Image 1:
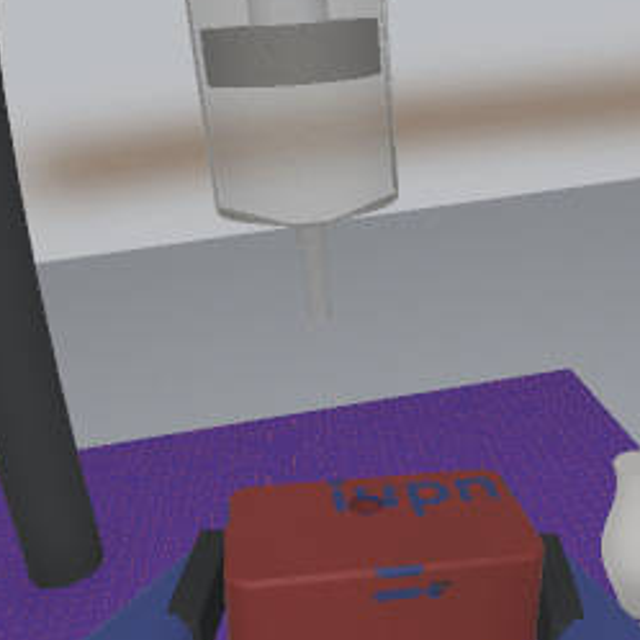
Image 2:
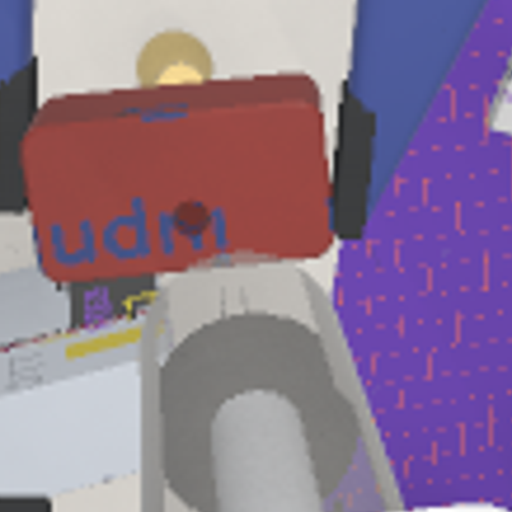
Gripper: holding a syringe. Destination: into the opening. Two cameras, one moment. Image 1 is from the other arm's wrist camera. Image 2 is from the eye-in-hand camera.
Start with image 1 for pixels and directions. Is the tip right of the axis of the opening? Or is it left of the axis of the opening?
left

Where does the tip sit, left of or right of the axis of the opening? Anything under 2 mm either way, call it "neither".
left

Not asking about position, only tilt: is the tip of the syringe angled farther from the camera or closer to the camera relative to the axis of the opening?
farther
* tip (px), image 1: (320, 317)
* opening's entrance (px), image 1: (366, 504)
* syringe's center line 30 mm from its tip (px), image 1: (295, 79)
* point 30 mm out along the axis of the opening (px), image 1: (368, 305)
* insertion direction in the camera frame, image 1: [-0.03, 0.95, 0.32]
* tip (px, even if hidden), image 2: (232, 295)
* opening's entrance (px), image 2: (191, 218)
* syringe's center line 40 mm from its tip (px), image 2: (259, 452)
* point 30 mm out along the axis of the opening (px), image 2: (179, 306)
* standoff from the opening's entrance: 28.7 mm
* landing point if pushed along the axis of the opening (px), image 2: (236, 213)
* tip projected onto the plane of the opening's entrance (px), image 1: (322, 508)

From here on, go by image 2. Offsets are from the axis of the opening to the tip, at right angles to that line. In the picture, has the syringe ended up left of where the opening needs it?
No

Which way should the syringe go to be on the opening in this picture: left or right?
left
